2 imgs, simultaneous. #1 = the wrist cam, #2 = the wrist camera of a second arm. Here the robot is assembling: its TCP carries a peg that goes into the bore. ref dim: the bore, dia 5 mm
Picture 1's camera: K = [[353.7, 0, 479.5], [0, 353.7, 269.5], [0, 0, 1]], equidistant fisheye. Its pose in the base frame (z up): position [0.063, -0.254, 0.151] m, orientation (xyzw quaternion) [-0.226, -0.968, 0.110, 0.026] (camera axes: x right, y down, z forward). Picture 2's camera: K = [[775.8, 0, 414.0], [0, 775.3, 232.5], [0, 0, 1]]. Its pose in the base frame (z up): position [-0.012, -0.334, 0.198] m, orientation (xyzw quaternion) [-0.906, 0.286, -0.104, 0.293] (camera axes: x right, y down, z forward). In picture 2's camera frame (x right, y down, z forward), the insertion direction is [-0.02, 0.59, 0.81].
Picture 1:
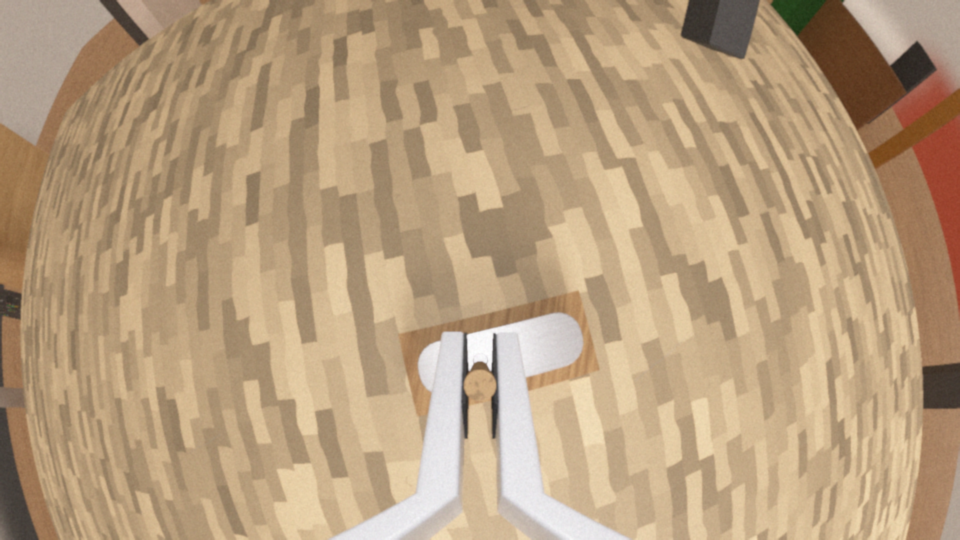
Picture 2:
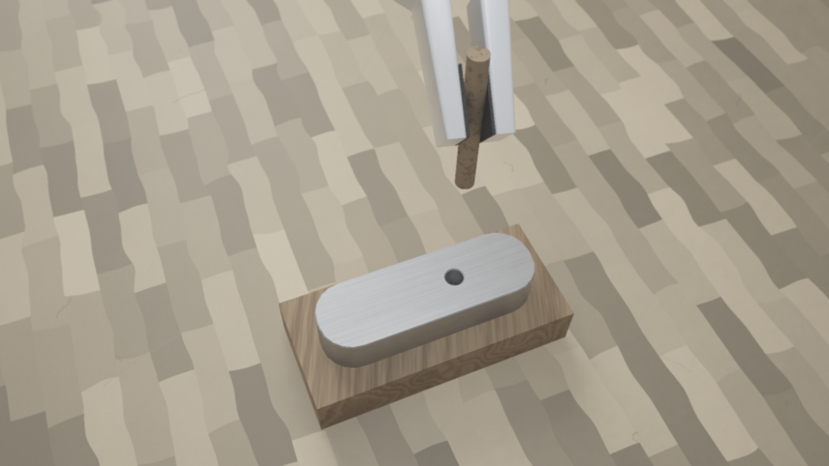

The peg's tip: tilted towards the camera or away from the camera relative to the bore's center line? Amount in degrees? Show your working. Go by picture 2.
If it were straight, the peg would be seen about 40° from end-on
It's seen about 40° from end-on
Its rear end leans 40 - 40 = 0°
Answer: 0 degrees
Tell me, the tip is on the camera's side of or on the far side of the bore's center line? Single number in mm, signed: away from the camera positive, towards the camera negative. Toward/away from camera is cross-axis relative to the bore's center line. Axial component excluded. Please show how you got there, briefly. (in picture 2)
Tip at (464, 181), bore at (454, 276)
Gap along the axis ≈ 38.0 mm
Pushed straight in, it lands at (454, 273)
Its miss has a component of 3.6 px away from the camera
Scale that way ≈ 3.13 px/mm
Offset = 3.6 / 3.13 = 1.2 mm
Answer: 1.2
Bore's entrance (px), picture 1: (480, 360)
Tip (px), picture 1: (479, 369)
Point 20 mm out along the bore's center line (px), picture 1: (480, 362)
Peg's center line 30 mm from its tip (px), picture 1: (480, 380)
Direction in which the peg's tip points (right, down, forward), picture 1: [0.00, 0.22, 0.98]
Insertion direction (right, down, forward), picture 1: [0.00, 0.22, 0.97]
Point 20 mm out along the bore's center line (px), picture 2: (459, 232)
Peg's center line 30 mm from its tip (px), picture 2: (475, 83)
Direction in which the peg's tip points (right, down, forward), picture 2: [-0.02, 0.59, 0.80]
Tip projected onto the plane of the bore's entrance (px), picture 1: (479, 363)
